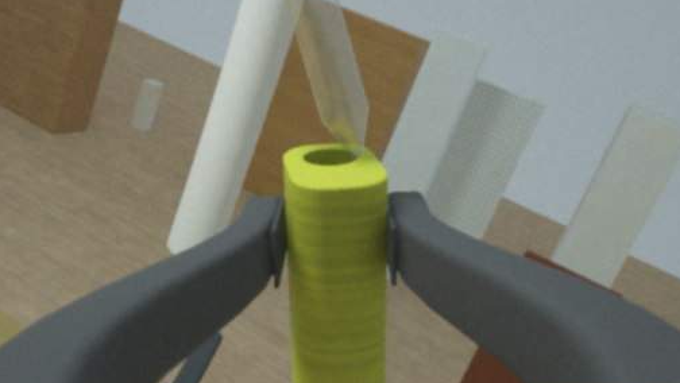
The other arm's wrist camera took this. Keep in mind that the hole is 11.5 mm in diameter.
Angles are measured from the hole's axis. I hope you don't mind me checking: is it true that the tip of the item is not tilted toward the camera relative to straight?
No

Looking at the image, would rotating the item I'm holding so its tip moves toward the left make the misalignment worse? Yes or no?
No

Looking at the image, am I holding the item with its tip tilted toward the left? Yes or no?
No

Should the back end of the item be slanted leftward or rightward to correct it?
It should be slanted rightward.

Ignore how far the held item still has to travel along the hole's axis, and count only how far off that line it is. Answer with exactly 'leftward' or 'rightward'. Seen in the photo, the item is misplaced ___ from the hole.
rightward
